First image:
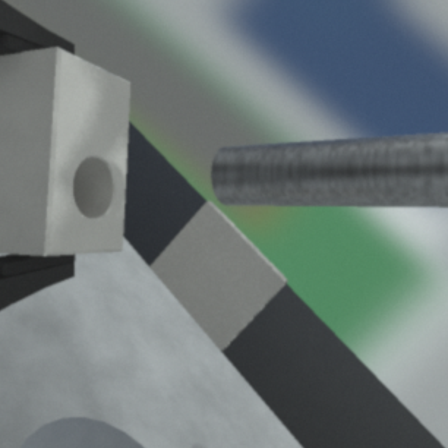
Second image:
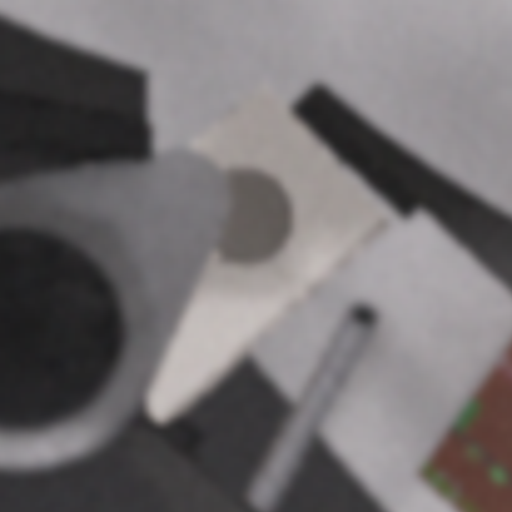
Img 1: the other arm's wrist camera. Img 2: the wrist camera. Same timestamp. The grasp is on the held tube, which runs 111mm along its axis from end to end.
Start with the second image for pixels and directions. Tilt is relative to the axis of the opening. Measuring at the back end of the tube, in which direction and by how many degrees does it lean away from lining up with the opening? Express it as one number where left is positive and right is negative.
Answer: -5.4°
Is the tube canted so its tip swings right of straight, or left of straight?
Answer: Left
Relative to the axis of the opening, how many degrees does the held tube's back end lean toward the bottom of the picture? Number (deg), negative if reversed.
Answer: 5.6
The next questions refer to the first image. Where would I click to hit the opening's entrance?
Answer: (95, 187)
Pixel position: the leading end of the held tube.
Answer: (227, 176)
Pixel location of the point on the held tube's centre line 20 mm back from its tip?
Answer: (341, 172)
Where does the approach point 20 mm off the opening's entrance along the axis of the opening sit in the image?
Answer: (191, 187)
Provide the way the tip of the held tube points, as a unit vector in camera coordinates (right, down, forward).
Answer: [-0.86, 0.01, 0.51]
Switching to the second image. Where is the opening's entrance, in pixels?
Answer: (242, 216)
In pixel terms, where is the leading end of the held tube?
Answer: (179, 198)
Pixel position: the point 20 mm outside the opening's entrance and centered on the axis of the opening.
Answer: (220, 206)
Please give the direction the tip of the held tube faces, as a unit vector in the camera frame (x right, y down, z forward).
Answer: [-0.22, -0.14, 0.96]
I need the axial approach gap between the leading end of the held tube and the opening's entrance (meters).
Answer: 0.025 m
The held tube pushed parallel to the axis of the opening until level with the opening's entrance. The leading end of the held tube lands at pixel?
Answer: (212, 211)
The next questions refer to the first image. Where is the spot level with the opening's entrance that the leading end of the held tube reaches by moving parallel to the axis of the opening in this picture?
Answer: (105, 177)
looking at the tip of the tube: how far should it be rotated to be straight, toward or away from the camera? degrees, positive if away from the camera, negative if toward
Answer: -7.8°
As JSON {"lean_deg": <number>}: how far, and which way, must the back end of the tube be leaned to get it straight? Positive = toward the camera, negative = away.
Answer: {"lean_deg": -7.8}
